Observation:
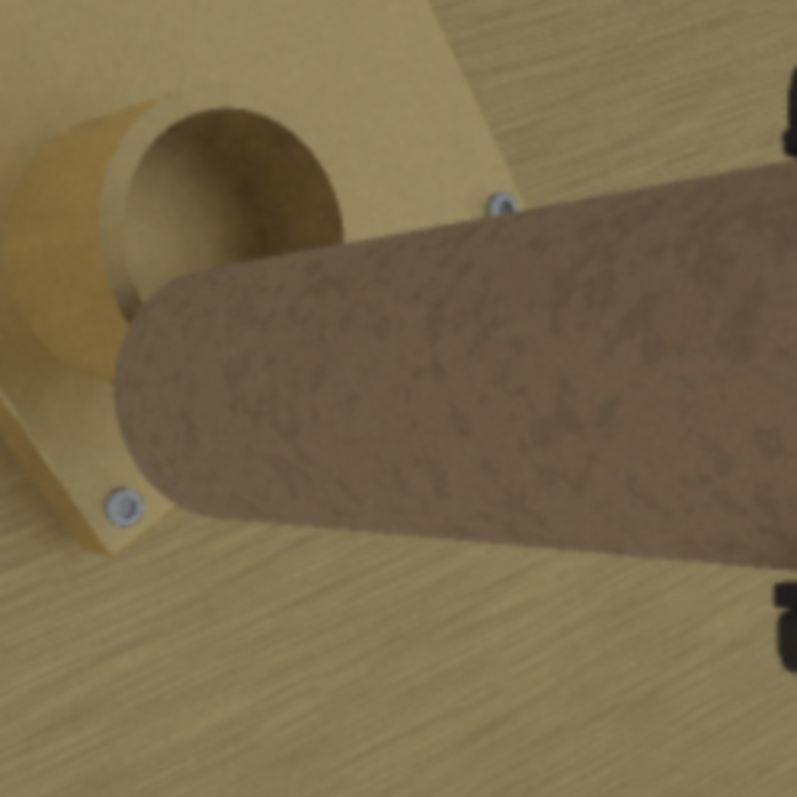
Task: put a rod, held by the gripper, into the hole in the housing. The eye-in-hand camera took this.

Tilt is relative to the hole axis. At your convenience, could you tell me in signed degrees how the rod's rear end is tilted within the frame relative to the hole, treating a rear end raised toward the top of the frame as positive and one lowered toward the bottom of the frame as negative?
+2°
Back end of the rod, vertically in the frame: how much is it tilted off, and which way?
2°, up
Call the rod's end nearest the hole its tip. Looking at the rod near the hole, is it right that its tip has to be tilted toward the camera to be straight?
No
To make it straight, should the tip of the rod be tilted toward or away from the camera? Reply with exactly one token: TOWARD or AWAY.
AWAY
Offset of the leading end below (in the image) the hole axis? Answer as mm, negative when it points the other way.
18.7
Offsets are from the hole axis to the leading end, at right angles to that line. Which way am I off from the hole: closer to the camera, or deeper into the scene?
Closer to the camera.
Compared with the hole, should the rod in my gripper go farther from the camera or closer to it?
It should go farther from the camera.
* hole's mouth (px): (238, 239)
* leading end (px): (227, 395)
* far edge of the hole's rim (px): (344, 236)
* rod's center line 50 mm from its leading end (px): (468, 385)
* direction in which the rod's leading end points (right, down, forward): [-0.56, -0.16, 0.81]
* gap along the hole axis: 5.3 mm
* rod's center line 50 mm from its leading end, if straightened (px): (452, 404)
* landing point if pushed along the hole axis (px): (208, 395)
